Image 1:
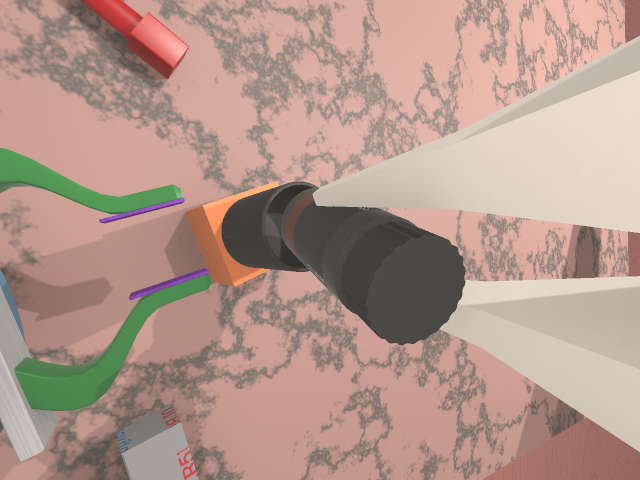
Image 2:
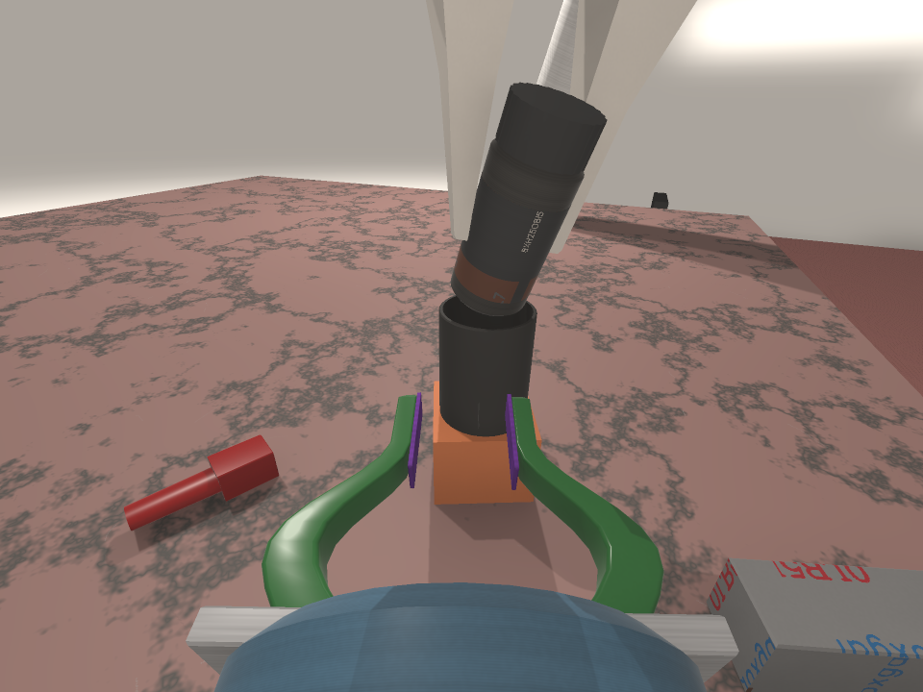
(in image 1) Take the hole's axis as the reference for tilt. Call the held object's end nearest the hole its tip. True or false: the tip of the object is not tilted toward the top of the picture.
False
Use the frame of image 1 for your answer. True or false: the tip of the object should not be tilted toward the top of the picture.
True
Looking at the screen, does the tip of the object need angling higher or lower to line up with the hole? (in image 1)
Lower
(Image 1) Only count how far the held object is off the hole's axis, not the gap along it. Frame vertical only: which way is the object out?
Toward the top
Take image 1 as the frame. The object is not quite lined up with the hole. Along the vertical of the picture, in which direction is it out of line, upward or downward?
Upward
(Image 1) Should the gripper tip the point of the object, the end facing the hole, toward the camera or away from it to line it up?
Toward the camera
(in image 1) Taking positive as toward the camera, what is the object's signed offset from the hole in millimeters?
-2.0 mm
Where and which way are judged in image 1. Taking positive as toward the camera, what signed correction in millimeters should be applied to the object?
+2.0 mm
